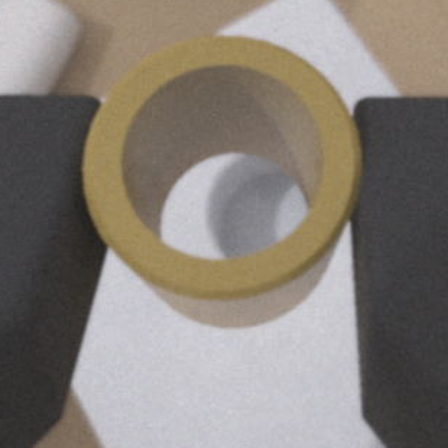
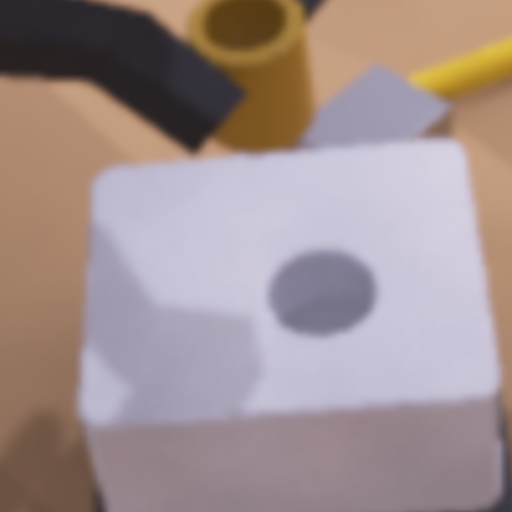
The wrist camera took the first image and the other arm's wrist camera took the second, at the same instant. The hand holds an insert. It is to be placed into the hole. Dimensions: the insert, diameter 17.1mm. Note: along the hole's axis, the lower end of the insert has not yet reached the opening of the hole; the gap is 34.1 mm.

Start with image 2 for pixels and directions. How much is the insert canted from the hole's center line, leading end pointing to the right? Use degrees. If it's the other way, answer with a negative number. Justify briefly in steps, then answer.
Leading end at (260, 112)
10 mm back along its center line: (252, 66)
If it were straight, that would be at (253, 64)
The difference has a component of 1.6 px to the left
At about 6.82 px/mm, that's 1.6 / 6.82 = 0.2 mm
Its rear end leans asin(0.2 / 10) = 1° that way, so its leading end points to the right
=> 1
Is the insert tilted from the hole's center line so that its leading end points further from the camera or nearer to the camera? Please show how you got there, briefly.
Leading end at (260, 112)
10 mm back along its center line: (252, 66)
If it were straight, that would be at (253, 64)
The difference has a component of 1.6 px nearer to the camera
At about 4.61 px/mm, that's 1.6 / 4.61 = 0.3 mm
Its rear end leans asin(0.3 / 10) = 2° that way, so its leading end points further from the camera
=> Further
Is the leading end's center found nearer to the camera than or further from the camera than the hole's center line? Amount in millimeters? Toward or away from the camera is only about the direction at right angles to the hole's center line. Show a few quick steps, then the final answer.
Image 2: leading end at (260, 112), hole at (321, 291)
Image 1: leading end at (235, 224), hole at (277, 210)
Let g be the gap along the axis, d the offset away from image 2's camera, and s the offset to the right in image 2
s ≈ -6.0 mm
In image 2 it looks 27.4 mm out along the axis: 0.64 g + 0.77 d + 0.01 s = 27.4
In image 1 it looks -3.7 mm across the axis (right is positive): -0.88 d - 0.47 s = -3.7
Solving: g = 34.0 mm, d = 7.4 mm
=> Further, 7.4 mm
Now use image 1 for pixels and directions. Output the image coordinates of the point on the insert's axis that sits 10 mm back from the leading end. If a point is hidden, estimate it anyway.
(230, 194)
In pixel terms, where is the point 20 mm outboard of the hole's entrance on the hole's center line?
(272, 166)
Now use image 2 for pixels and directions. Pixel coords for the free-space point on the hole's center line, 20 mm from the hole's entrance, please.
(311, 207)
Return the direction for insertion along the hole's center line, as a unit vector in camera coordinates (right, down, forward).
[0.11, 0.74, 0.66]
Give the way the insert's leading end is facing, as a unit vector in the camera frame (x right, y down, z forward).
[0.13, 0.71, 0.69]
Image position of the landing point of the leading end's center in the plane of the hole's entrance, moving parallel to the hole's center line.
(280, 261)
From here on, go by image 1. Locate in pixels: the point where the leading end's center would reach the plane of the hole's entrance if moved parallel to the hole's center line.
(257, 281)
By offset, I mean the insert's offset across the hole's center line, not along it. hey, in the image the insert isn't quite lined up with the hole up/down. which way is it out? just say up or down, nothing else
down
